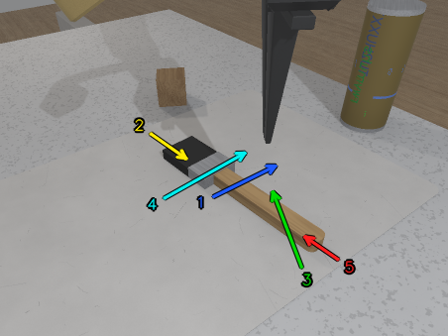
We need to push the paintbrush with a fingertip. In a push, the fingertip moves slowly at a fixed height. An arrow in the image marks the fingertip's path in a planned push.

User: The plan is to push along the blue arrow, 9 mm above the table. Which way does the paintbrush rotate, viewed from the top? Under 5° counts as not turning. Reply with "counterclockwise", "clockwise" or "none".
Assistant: counterclockwise
